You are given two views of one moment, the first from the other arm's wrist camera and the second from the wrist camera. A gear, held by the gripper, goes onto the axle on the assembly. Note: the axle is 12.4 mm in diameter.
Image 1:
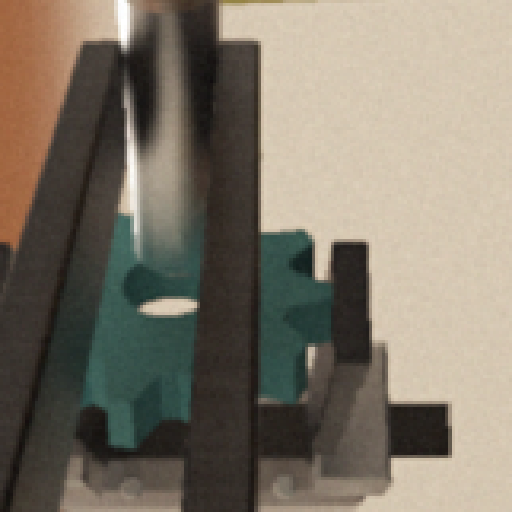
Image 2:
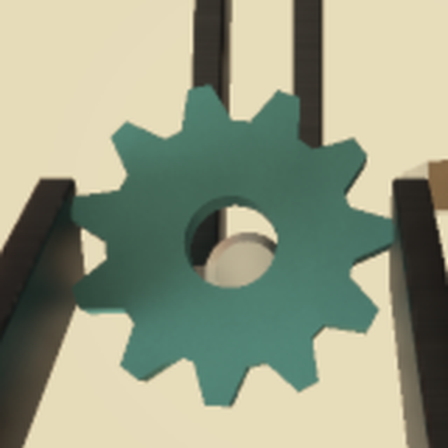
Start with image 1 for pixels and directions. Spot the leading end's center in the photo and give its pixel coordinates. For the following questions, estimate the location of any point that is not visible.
(168, 283)

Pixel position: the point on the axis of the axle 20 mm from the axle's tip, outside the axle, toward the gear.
(186, 364)

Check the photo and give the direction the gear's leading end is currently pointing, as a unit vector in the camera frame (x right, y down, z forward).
[0.01, -0.86, -0.51]

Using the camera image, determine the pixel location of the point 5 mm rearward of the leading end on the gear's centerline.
(170, 311)

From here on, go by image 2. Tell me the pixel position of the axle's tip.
(247, 272)

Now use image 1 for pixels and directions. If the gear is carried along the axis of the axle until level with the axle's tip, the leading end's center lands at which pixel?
(168, 270)

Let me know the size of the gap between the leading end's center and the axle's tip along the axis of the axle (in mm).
2.4 mm

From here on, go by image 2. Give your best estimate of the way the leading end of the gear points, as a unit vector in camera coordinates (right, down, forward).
[-0.02, 0.17, 0.99]

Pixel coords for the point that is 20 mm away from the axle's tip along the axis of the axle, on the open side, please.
(237, 253)

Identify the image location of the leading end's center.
(234, 249)

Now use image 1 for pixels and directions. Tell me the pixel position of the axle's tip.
(181, 256)

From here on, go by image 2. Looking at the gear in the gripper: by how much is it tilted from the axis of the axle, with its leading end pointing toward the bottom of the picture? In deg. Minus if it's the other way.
0

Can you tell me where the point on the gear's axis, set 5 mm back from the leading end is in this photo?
(232, 244)

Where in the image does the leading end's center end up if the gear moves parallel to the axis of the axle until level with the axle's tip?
(235, 252)

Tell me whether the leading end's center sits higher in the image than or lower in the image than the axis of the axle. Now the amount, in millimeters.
Higher, 3.0 mm

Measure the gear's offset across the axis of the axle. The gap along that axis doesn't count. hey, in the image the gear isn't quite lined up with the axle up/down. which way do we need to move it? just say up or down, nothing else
down

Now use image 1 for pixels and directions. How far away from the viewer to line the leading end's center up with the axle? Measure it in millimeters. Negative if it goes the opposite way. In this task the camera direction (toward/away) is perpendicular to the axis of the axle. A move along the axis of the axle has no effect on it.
+2.8

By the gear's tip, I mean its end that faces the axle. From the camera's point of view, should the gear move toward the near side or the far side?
Toward the far side.
